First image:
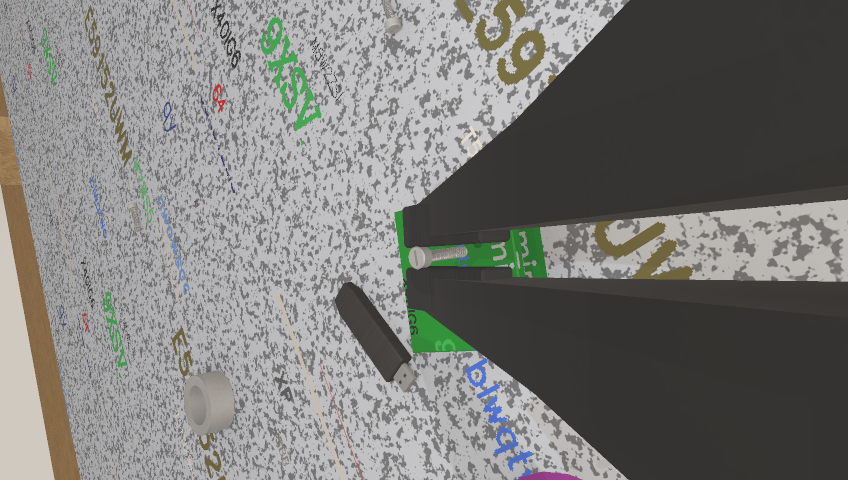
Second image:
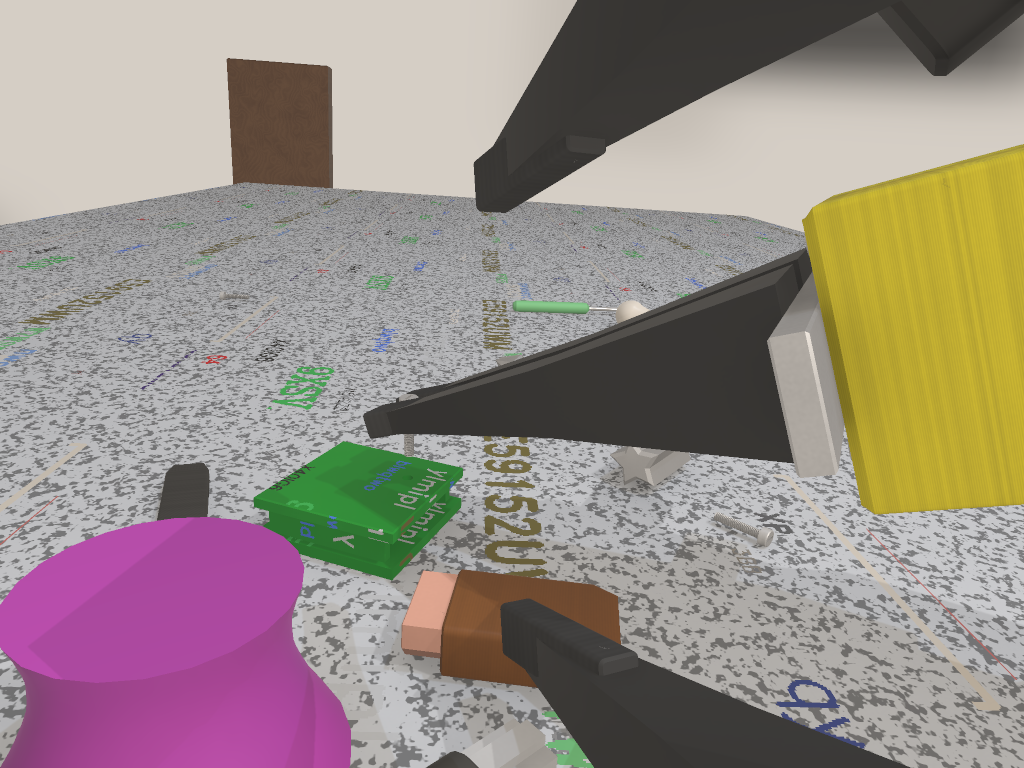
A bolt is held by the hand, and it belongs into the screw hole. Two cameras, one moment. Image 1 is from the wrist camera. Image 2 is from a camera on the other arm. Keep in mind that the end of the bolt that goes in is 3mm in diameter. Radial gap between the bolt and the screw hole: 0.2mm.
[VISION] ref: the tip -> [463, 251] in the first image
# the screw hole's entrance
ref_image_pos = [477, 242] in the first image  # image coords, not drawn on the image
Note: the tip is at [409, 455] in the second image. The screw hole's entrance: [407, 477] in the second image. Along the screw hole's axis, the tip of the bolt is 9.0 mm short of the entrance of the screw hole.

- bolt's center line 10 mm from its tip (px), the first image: [439, 254]
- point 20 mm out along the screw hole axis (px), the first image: [430, 244]
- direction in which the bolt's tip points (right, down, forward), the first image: [0.68, -0.07, 0.73]
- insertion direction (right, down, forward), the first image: [0.68, -0.03, 0.73]
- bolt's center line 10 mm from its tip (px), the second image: [409, 424]
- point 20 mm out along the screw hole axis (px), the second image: [409, 417]
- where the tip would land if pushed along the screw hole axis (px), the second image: [408, 482]
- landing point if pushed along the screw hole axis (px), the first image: [483, 250]
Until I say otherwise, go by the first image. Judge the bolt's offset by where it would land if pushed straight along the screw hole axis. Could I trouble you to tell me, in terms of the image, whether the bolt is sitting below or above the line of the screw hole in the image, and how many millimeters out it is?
Below, 2.3 mm
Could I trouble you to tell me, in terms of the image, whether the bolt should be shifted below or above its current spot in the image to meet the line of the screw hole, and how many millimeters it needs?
Above, 2.3 mm
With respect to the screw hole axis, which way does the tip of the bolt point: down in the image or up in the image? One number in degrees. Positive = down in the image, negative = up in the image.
-2
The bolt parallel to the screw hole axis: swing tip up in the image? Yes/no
no
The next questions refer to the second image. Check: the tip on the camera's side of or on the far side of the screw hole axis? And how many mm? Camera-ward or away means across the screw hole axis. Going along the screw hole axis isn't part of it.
3.0 mm to the camera's side
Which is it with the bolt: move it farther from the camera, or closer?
Move it farther from the camera, 3.0 mm.
